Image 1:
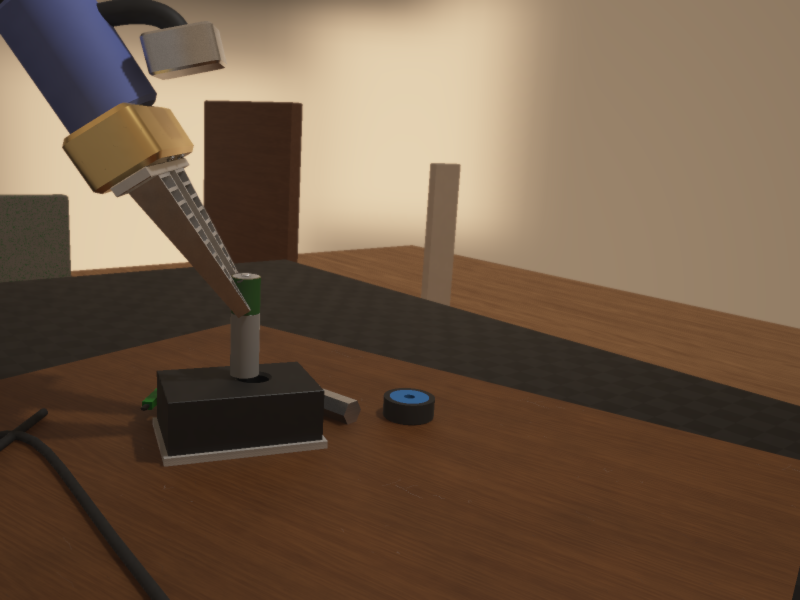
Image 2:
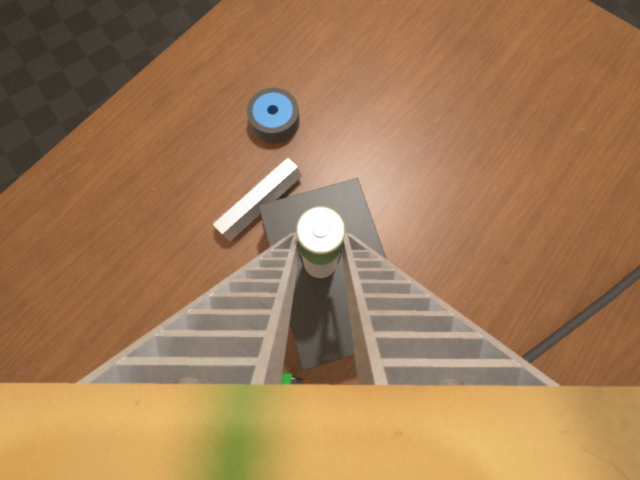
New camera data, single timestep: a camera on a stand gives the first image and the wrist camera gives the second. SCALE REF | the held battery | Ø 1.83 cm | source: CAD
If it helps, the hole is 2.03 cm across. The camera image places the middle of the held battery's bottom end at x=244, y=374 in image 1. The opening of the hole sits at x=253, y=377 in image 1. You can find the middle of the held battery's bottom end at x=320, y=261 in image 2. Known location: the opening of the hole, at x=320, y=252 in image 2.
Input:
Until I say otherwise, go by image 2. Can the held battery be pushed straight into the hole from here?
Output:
No. Shift the held battery 6 mm up in the image. Then slide it straight in.
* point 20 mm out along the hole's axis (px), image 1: x=254, y=347
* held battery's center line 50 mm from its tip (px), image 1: x=245, y=299
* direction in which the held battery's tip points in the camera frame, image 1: [-0.06, 0.97, 0.22]
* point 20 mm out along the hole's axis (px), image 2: x=320, y=243
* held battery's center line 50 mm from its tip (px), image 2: x=320, y=239
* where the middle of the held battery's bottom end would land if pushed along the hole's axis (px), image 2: x=320, y=262
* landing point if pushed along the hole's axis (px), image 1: x=244, y=376
